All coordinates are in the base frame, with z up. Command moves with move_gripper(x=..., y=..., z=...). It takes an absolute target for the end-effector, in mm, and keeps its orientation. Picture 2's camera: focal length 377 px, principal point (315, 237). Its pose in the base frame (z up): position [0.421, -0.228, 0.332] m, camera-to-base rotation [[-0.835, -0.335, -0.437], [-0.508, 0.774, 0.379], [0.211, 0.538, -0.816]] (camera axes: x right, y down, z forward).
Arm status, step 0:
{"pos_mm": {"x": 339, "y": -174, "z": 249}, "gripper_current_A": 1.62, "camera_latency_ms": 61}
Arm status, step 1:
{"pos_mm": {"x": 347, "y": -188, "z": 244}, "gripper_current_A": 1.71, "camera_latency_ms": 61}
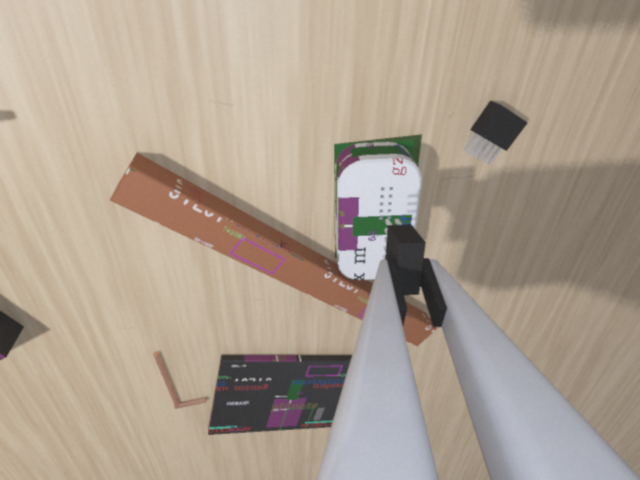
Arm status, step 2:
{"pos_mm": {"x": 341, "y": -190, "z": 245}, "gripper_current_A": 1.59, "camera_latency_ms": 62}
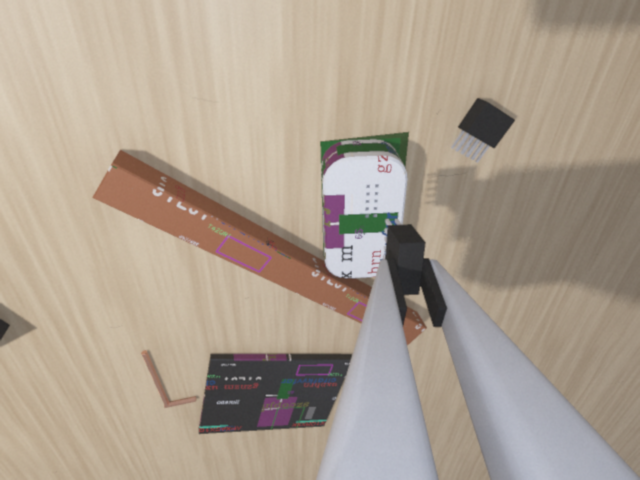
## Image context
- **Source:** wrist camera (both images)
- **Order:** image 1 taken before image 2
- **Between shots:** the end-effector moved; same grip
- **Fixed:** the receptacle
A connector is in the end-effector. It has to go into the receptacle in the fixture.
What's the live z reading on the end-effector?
245

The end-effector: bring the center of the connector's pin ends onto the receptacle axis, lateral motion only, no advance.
move_gripper(x=344, y=-190, z=244)

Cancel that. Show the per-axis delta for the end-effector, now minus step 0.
{"x": 2, "y": -16, "z": -4}
